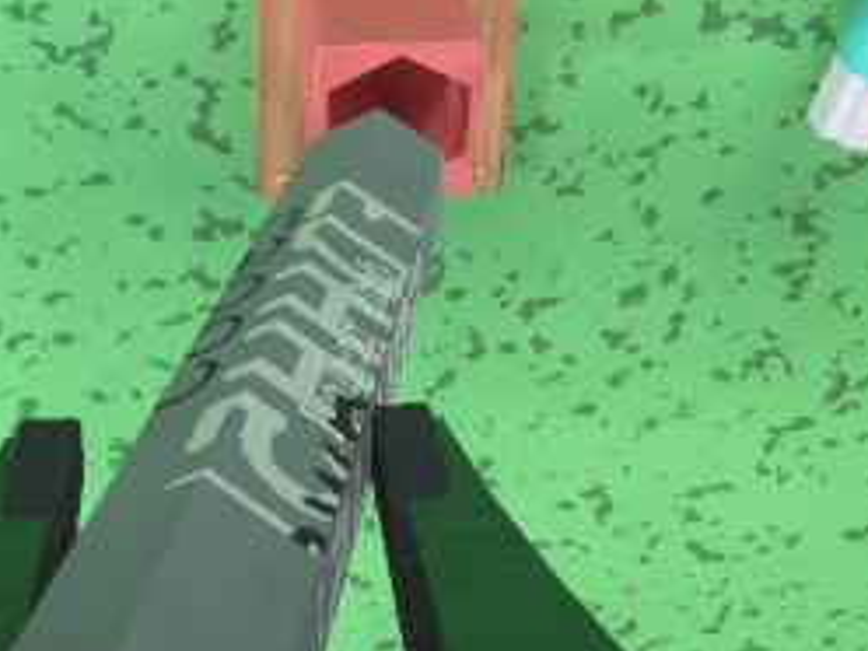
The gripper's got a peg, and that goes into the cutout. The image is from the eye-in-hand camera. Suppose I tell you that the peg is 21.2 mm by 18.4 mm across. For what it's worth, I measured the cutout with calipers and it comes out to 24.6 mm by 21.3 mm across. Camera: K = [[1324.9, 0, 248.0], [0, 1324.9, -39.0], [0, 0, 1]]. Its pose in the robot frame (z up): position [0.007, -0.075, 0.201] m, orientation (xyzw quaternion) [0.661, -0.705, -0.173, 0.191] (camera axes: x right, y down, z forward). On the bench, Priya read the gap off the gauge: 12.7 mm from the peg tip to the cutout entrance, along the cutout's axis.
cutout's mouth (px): (397, 123)
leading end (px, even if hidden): (378, 177)
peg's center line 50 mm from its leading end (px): (306, 348)
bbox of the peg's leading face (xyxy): [320, 116, 438, 237]
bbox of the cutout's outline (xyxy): [326, 58, 470, 184]
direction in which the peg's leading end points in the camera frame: [0.24, -0.21, 0.95]
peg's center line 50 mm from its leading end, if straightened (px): (436, 471)
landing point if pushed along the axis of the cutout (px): (367, 123)
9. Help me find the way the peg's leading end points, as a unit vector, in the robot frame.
[-0.31, -0.26, -0.91]
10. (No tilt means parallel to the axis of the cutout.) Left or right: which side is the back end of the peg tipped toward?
Left
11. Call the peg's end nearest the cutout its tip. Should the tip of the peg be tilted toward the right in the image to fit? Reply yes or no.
no
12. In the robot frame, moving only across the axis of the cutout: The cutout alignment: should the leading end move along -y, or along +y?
-y
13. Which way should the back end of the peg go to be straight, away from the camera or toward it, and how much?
Away from the camera, 21 degrees.
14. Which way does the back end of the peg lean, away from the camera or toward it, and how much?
Toward the camera, 21 degrees.
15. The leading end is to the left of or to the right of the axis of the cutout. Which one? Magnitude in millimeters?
left, 4 mm
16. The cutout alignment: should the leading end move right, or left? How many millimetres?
right, 4 mm
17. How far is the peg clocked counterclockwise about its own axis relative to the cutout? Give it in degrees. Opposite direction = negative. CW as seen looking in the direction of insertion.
0
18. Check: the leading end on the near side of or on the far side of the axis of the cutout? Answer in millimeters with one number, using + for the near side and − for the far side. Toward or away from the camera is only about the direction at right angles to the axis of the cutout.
1
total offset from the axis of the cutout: 5 mm
